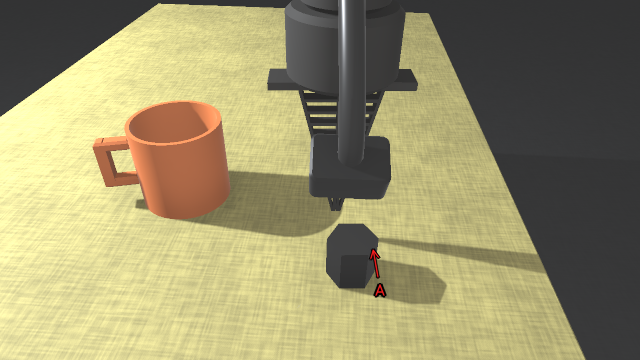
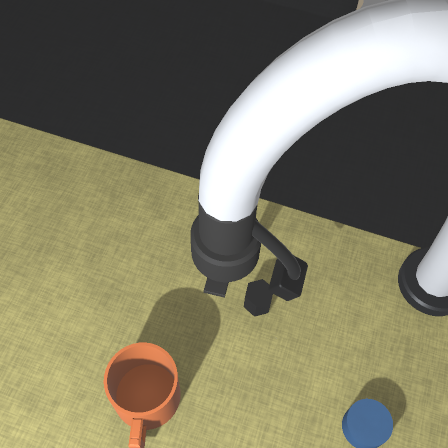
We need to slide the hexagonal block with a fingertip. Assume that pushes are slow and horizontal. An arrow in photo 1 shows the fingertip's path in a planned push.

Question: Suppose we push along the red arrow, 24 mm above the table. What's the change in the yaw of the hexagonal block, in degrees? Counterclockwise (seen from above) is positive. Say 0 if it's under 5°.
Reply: 17
